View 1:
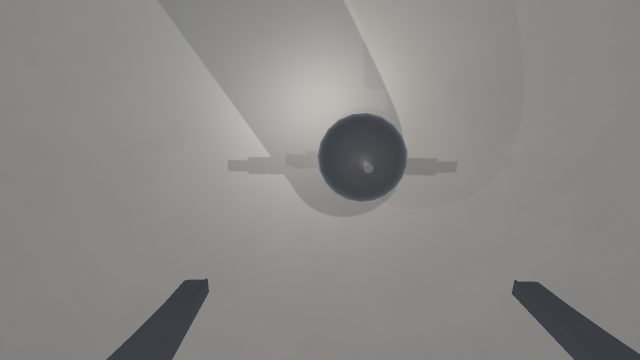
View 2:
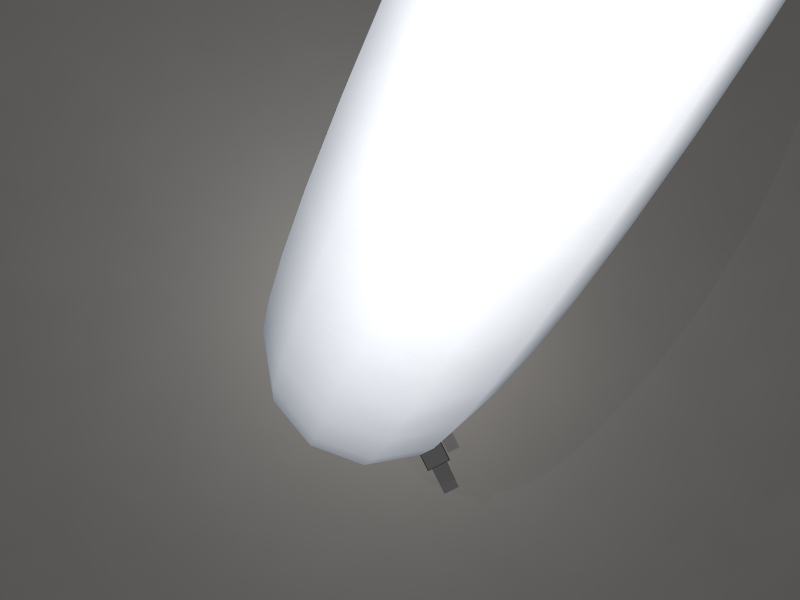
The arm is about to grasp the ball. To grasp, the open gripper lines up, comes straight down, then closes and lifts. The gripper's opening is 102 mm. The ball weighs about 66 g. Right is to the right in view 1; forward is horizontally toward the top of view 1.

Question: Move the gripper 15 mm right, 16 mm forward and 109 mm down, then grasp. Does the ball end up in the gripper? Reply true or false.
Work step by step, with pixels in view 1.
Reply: Open fingertips: [284, 163] and [440, 164]
Their height above the table: 37 mm
Way in: clear.
The fingers overlap it by 23 mm from their tips.
Width at the pads: 56 mm
Once gripped, the pads press on it about 10° from head-on.
Weight: about 66 g
Center of mass: [361, 157], 3 mm horizontally from the middle of where it's gripped
The pads can hold that.
Answer: true

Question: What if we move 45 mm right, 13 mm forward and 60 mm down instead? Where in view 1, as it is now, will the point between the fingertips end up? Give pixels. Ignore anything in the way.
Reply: [433, 193]

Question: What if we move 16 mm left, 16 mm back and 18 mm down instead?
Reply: [315, 293]
